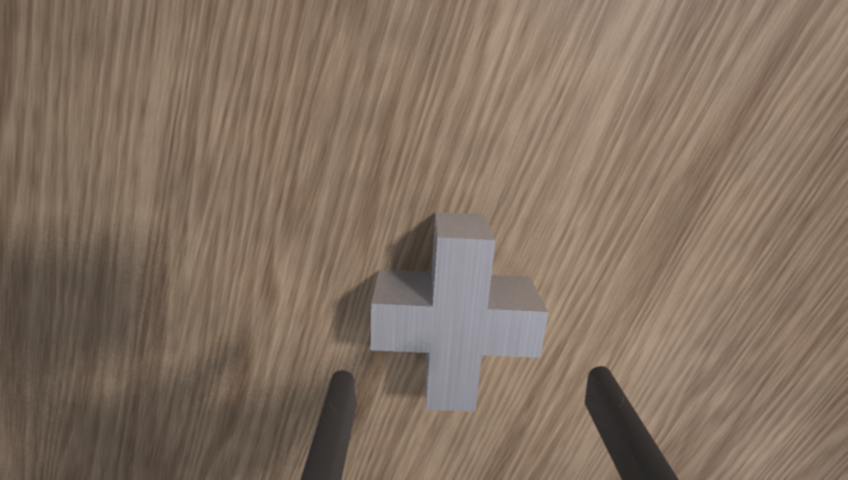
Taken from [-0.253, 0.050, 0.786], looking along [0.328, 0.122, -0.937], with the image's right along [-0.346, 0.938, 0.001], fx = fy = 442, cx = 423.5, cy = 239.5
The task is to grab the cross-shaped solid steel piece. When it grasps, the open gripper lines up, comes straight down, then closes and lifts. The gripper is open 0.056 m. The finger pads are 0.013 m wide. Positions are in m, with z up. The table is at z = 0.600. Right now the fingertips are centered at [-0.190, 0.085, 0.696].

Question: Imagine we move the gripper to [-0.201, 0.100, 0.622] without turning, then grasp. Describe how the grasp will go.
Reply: It swings in the fingers, since they grip too far from its center of mass.

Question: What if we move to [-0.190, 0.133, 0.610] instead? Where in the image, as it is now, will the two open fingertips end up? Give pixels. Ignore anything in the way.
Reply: [487, 289] and [614, 287]

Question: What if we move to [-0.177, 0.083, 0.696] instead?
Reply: [333, 425] and [553, 422]

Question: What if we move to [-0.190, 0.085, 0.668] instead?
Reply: [369, 326] and [552, 323]

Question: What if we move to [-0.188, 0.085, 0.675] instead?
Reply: [364, 346] and [556, 342]
